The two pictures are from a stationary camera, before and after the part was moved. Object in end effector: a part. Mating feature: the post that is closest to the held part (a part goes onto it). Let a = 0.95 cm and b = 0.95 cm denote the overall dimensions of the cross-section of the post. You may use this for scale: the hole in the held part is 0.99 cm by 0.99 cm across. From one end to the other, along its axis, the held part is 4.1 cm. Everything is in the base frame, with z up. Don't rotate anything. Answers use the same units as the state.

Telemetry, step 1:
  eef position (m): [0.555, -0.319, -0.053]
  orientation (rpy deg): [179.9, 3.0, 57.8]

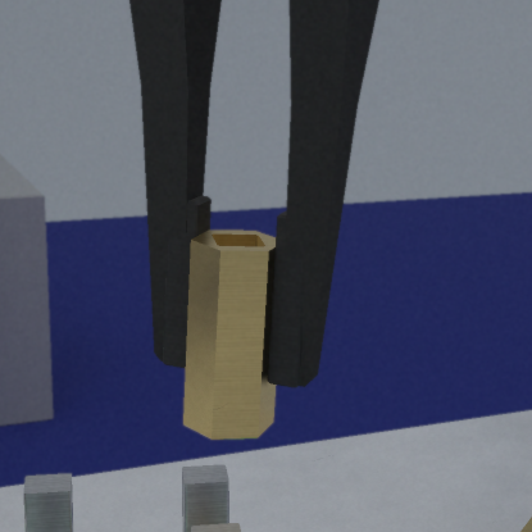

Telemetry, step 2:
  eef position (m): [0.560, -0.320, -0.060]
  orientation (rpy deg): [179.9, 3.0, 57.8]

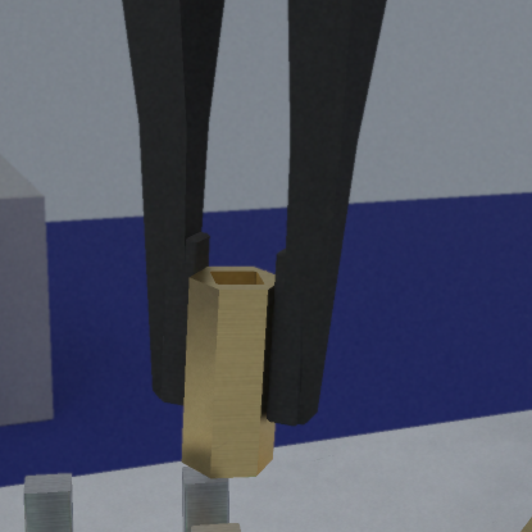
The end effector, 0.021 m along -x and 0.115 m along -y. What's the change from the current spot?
[-0.021, -0.115, 0.000]
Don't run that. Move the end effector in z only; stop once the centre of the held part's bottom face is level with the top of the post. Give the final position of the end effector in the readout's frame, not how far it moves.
[0.560, -0.320, -0.064]
